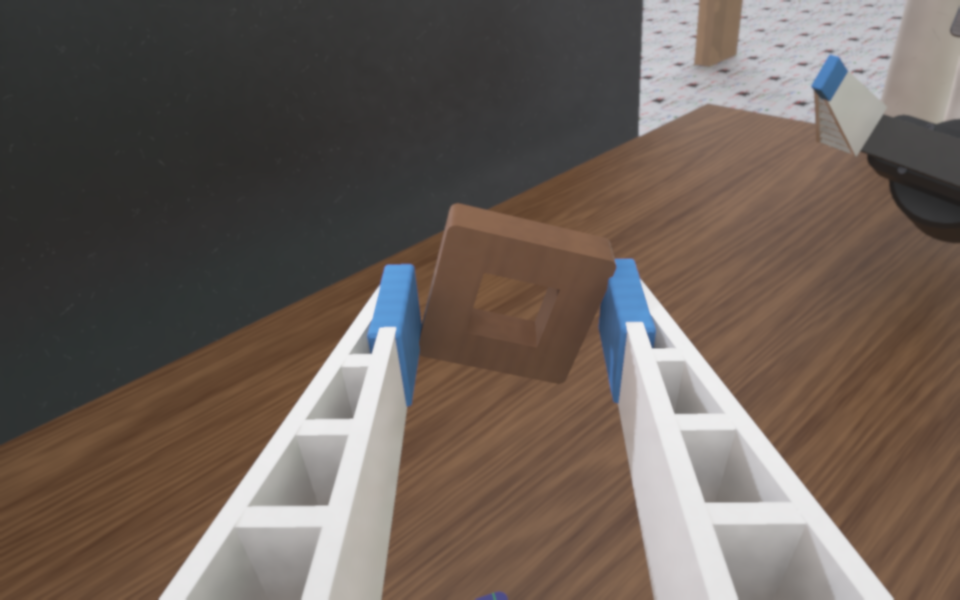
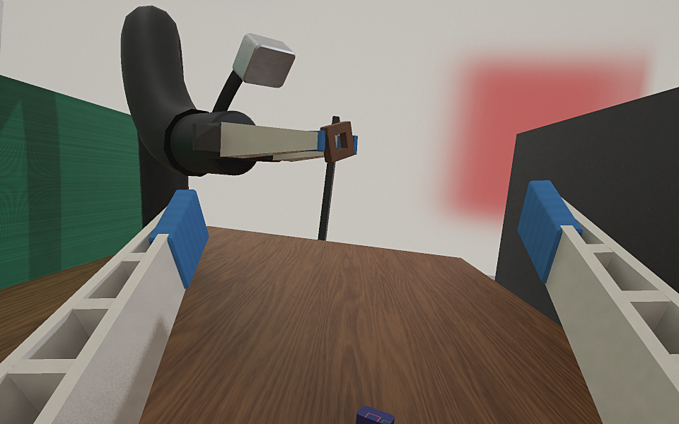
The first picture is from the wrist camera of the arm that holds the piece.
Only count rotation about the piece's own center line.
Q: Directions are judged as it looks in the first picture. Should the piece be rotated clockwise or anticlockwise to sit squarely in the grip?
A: Anticlockwise
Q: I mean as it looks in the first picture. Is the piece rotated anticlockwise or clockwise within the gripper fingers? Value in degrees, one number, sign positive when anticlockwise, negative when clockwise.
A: -17
